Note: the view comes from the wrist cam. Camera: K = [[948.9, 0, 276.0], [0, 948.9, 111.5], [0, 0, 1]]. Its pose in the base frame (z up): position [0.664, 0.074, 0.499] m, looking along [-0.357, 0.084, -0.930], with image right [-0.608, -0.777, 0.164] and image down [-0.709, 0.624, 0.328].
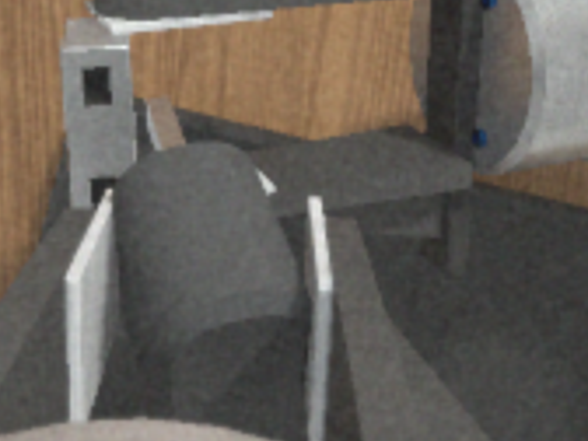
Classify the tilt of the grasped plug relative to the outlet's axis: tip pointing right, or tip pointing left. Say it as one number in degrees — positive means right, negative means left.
-10.2
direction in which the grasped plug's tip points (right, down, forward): [-0.30, -0.65, 0.70]
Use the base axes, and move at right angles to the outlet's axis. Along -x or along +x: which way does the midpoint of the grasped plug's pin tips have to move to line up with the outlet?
+x
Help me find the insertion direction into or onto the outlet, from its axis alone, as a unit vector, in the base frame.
[-0.01, -0.01, -1.00]
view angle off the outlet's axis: 21.0°
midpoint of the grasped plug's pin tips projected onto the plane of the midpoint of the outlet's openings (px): (158, 138)
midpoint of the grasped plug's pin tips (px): (159, 154)
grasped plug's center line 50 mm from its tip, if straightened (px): (174, 292)
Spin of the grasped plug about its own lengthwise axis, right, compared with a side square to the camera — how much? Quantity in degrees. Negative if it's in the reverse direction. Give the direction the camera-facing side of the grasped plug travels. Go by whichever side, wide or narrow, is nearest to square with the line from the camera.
10.4
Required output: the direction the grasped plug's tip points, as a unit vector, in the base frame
[0.39, -0.11, -0.91]
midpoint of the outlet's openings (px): (100, 141)
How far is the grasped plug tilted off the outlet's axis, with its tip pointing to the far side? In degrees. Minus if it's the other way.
-22.2
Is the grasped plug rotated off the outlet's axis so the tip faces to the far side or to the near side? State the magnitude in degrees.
near side, 22.2°
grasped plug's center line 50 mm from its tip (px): (234, 386)
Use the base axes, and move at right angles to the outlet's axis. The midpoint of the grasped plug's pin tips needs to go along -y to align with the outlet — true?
no
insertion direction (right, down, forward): [-0.15, -0.33, 0.93]
